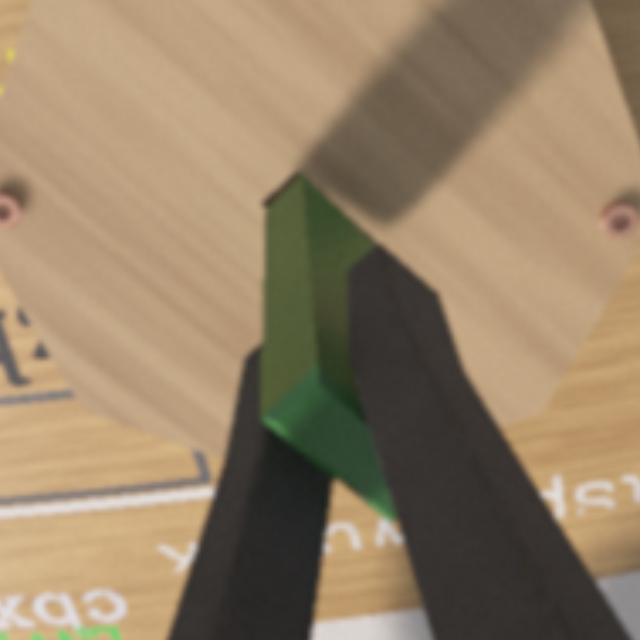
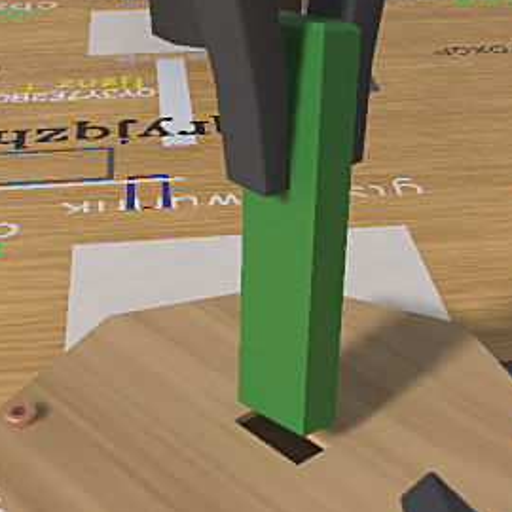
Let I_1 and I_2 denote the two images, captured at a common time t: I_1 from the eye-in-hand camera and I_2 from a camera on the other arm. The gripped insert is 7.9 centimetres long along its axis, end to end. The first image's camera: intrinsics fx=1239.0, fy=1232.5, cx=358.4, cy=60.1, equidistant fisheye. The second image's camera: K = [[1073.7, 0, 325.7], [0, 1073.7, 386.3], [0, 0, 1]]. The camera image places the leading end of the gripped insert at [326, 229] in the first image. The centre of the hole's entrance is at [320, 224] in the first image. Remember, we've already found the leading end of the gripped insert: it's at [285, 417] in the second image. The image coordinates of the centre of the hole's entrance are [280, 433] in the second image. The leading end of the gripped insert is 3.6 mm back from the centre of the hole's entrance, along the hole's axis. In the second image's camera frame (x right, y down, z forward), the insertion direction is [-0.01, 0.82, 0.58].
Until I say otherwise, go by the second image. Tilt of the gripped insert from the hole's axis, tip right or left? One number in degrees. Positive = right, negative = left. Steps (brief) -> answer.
Tip at [285, 417]
50 mm back along its center line: [296, 180]
If it were straight, that would be at [282, 196]
The difference has a component of 14.2 px right
At about 5.39 px/mm, that's 14.2 / 5.39 = 2.6 mm
Its tail end leans asin(2.6 / 50) = 3° that way, so its tip points left
Answer: -3
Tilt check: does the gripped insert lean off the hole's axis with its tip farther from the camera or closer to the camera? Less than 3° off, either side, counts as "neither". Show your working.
Tip at [285, 417]
50 mm back along its center line: [296, 180]
If it were straight, that would be at [282, 196]
The difference has a component of 20.2 px farther from the camera
At about 2.29 px/mm, that's 20.2 / 2.29 = 8.8 mm
Its tail end leans asin(8.8 / 50) = 10° that way, so its tip points closer to the camera
Answer: Closer
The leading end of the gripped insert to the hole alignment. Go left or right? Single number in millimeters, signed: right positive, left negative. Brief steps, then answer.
Tip at [285, 417], hole at [280, 433]
Gap along the axis ≈ 3.6 mm
Pushed straight in, it lands at [285, 430]
Its miss has a component of 4.7 px right
Scale that way ≈ 4.76 px/mm
Offset = 4.7 / 4.76 = 1.0 mm
Answer: -1.0
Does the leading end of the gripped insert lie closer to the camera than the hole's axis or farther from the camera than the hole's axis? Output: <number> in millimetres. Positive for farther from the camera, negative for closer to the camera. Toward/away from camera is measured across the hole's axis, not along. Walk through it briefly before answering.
The second image: tip at [285, 417], hole at [280, 433]
The first image: tip at [326, 229], hole at [320, 224]
Let g be the gap along the axis, d the offset away from the second image's camera, and s the offset to the right in the second image
s ≈ 1.0 mm
In the second image it looks 3.4 mm out along the axis: 0.79 g + 0.61 d = 3.4
In the first image it looks 0.9 mm out along the axis: 0.47 g - 0.88 d - 0.07 s = 0.9
Solving: g = 3.6 mm, d = 0.8 mm
Answer: 0.8
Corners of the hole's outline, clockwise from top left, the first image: [259, 203], [296, 169], [381, 244], [344, 276]
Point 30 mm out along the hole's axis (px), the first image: [320, 317]
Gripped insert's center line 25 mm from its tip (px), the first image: [332, 280]
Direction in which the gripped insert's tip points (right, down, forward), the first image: [-0.07, -0.18, 0.98]
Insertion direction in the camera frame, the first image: [-0.02, -0.35, 0.94]
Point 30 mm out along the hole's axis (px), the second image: [278, 310]
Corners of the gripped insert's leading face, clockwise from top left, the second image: [245, 406], [269, 398], [326, 428], [302, 437]
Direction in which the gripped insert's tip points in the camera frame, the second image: [-0.06, 0.91, 0.42]
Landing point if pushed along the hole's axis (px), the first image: [326, 219]
